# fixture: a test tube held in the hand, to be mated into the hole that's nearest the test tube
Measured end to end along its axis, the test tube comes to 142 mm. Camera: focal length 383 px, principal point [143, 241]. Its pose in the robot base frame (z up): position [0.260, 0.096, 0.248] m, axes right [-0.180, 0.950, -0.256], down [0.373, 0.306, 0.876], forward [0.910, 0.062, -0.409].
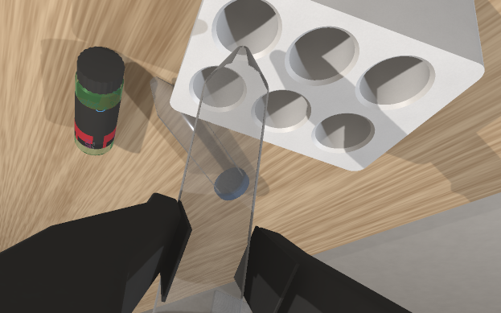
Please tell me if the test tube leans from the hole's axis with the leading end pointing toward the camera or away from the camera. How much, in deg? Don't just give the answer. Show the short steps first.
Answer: Leading end at [242, 52]
50 mm back along its center line: [227, 134]
If it were straight, that would be at [224, 132]
The difference has a component of 0.7 px away from the camera
At about 1.68 px/mm, that's 0.7 / 1.68 = 0.4 mm
Its back end leans asin(0.4 / 50) = 0° that way
Final answer: 0 degrees
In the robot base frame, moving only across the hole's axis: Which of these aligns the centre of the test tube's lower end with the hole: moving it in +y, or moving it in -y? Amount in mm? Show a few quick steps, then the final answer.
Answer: Move right ≈ -0.4 mm, along [-0.22, 0.98, 0.00]
Move away from the camera ≈ 1.1 mm, along [0.98, 0.22, 0.00]
y: -0.4 × 0.98 + 1.1 × 0.22 = -0.2 mm
Final answer: -y, 0.2 mm
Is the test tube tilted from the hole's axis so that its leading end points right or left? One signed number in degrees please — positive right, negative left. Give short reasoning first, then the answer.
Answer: Leading end at [242, 52]
50 mm back along its center line: [227, 134]
If it were straight, that would be at [224, 132]
The difference has a component of 3.8 px right
At about 2.41 px/mm, that's 3.8 / 2.41 = 1.6 mm
Its back end leans asin(1.6 / 50) = 2° that way, so its leading end points left
Final answer: -2
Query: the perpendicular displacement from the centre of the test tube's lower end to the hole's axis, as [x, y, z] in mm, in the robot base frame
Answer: [1.2, -0.2, 0.0]
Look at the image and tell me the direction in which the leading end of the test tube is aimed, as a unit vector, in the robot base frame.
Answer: [0.00, -0.03, -1.00]
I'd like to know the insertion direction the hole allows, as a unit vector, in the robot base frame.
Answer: [0.00, 0.00, -1.00]
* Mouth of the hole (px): [245, 31]
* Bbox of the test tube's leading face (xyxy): [234, 45, 249, 59]
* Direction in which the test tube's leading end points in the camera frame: [0.22, -0.89, 0.41]
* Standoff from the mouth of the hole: 16.9 mm
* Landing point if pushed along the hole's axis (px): [247, 29]
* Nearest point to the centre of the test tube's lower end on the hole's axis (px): [240, 54]
